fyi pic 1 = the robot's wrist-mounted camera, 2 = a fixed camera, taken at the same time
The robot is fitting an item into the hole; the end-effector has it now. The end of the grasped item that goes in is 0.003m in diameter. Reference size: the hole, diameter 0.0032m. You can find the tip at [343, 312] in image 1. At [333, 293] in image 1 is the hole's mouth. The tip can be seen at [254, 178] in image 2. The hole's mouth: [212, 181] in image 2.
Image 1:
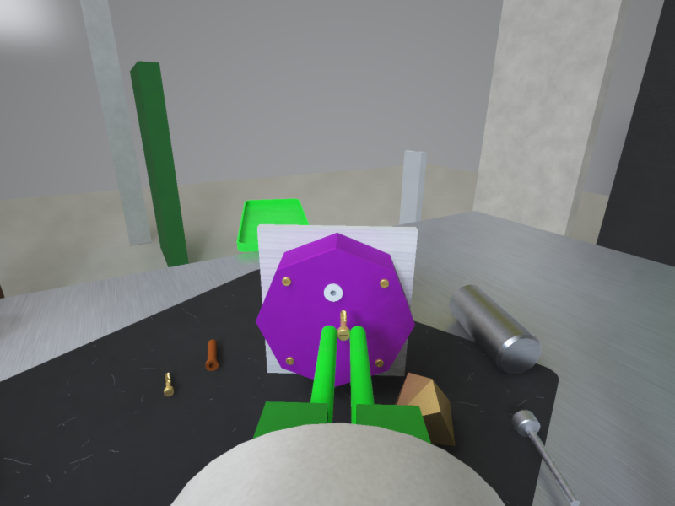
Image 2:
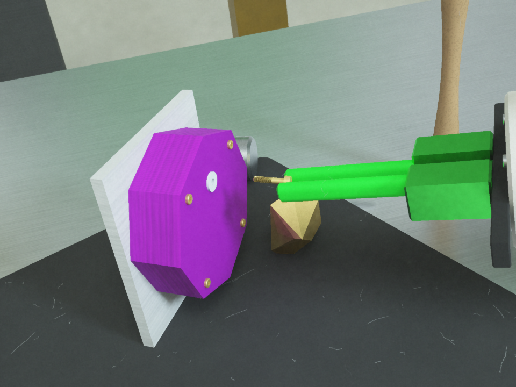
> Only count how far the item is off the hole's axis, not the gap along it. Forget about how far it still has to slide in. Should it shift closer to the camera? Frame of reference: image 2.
Yes
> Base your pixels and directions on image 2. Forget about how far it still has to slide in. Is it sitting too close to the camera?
No
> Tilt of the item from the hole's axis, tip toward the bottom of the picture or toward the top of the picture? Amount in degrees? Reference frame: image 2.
0°
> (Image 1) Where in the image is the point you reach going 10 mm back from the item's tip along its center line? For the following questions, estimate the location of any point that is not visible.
[343, 324]
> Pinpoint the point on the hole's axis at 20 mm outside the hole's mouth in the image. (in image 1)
[331, 313]
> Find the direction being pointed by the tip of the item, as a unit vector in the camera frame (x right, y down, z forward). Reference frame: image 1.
[0.01, -0.37, 0.93]
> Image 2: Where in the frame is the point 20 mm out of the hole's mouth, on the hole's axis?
[251, 185]
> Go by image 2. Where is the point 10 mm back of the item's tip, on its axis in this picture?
[274, 180]
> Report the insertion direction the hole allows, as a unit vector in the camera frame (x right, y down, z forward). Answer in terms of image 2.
[-0.94, -0.09, 0.34]
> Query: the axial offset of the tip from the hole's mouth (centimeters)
1.95
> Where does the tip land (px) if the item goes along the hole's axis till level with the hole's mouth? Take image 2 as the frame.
[217, 175]
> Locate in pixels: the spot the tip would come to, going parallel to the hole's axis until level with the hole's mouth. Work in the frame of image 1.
[343, 293]
